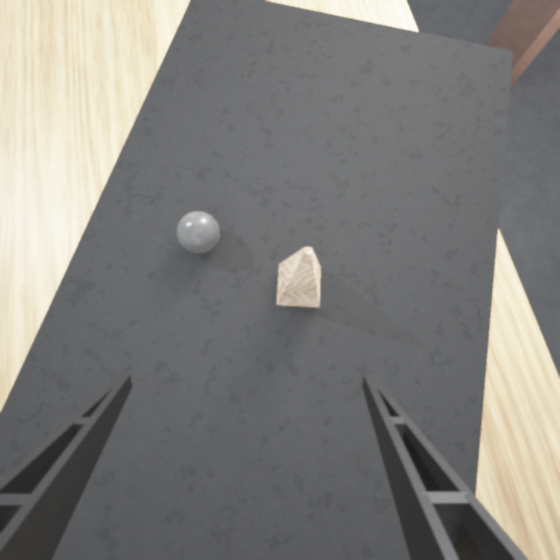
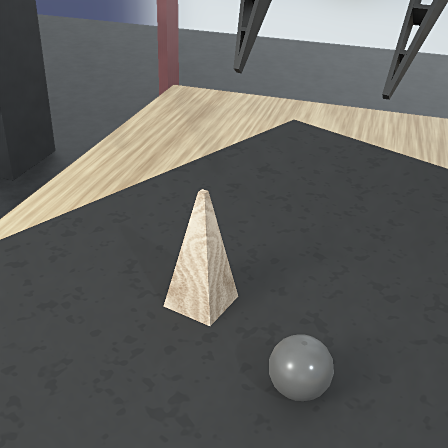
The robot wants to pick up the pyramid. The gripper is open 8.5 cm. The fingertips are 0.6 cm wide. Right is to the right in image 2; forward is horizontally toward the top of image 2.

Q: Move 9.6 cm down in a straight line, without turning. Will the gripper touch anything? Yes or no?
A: No
